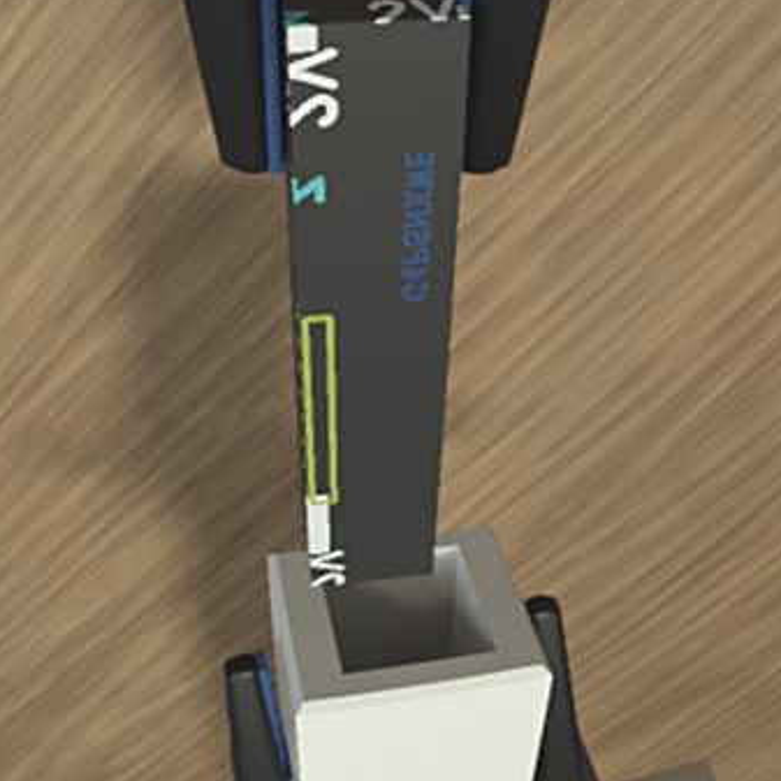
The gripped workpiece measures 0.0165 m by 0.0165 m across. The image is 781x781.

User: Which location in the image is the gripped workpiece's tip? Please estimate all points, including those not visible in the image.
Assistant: [364, 534]

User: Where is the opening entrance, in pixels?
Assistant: [403, 606]

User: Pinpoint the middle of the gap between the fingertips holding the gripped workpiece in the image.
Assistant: [365, 163]

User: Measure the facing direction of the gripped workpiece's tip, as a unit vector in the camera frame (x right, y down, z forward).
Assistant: [-0.01, 0.82, 0.57]

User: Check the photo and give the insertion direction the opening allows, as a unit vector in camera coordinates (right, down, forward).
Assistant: [0.00, 0.88, 0.47]

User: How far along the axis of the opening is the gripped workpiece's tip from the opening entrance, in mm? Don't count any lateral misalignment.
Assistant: 16.3 mm

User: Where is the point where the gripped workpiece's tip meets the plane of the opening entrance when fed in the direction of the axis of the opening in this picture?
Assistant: [364, 610]

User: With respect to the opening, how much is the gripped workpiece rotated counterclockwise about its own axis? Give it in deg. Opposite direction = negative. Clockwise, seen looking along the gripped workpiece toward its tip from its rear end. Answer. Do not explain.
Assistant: -3

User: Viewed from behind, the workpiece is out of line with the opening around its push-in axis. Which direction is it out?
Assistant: Clockwise

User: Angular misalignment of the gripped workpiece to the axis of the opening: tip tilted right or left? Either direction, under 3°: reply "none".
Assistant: none

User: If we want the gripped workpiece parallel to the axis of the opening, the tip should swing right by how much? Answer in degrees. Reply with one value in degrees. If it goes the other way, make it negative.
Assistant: 0

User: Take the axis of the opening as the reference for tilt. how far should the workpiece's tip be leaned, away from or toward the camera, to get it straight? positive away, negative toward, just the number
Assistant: -7°

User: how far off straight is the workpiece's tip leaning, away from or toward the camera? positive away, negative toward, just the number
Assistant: +7°

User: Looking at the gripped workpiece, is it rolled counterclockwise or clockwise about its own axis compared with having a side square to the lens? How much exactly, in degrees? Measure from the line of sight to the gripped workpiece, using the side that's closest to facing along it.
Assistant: 8° counterclockwise

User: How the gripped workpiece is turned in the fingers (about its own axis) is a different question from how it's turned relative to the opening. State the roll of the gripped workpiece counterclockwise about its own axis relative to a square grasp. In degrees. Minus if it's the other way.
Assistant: 8

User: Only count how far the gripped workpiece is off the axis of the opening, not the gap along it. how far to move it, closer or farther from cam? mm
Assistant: farther, 0.9 mm

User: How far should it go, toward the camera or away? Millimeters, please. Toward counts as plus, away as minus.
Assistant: -0.9 mm
